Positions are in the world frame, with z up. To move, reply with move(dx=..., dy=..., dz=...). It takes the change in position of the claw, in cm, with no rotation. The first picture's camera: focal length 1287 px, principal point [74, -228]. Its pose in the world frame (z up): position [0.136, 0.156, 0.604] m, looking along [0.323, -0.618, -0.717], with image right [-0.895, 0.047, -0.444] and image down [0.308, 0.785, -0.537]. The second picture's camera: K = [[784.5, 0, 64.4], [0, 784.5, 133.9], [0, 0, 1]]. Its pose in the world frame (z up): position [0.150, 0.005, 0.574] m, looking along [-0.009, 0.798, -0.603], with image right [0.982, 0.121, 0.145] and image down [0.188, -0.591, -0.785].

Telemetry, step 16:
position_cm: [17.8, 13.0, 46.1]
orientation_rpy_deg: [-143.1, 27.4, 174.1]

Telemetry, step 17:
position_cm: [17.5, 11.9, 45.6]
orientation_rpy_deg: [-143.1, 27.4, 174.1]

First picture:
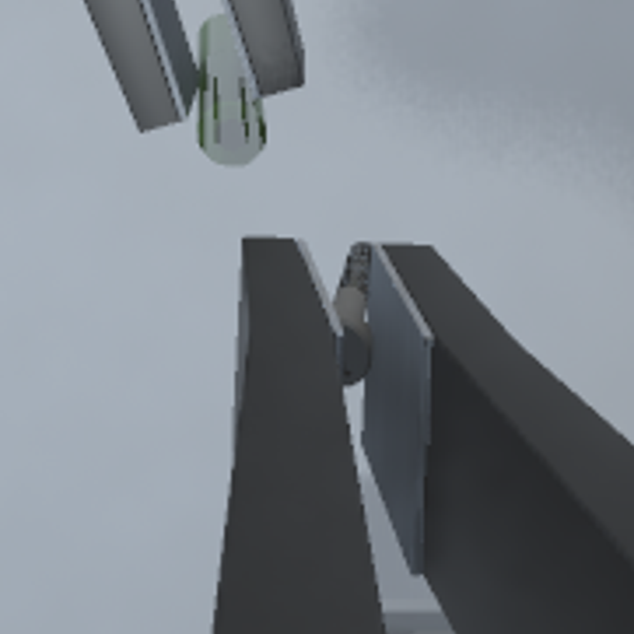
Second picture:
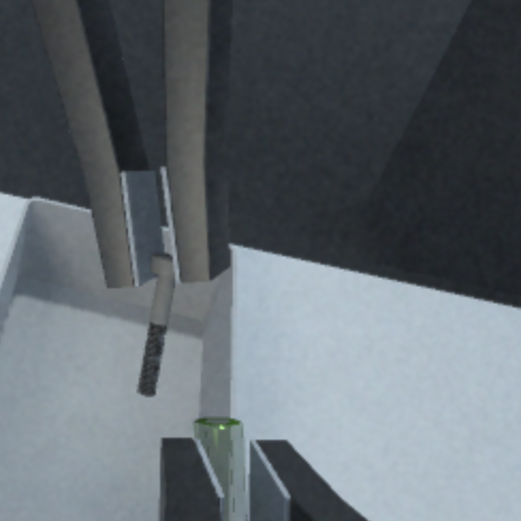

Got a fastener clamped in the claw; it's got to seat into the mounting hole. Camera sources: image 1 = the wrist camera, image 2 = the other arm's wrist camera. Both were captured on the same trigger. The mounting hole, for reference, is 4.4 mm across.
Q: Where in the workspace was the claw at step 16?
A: [17.8, 13.0, 46.1]
